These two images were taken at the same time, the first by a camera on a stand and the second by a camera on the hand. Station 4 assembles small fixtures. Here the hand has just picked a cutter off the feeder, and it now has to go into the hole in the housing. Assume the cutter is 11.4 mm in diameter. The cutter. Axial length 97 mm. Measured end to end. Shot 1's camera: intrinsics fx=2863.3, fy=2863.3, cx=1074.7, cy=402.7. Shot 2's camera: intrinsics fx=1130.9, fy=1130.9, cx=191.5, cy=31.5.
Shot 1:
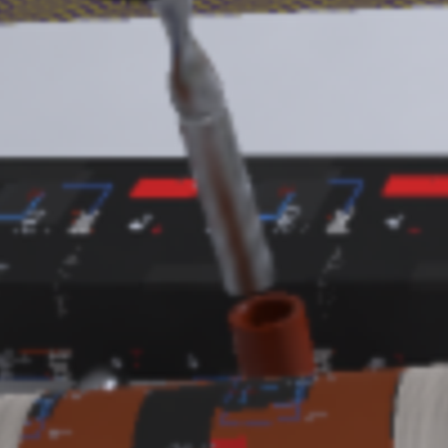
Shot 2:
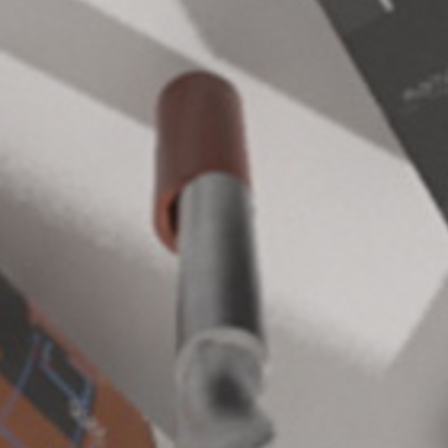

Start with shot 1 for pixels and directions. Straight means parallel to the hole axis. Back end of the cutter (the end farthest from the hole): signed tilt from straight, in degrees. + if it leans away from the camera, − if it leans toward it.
4°
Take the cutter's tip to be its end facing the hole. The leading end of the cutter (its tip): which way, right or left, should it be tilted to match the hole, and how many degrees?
Left, 4°
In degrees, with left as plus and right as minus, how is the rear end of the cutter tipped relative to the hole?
+4°
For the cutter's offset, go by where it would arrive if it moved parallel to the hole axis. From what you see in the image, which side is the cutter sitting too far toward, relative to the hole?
The left
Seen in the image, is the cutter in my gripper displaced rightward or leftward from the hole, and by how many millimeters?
Leftward, 1.9 mm
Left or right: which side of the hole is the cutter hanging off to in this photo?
left
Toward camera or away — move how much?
5.2 mm toward the camera.
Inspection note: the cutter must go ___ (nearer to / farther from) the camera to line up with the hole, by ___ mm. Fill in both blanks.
Nearer to, 5.2 mm
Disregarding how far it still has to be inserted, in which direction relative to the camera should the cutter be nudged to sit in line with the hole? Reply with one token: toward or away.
toward
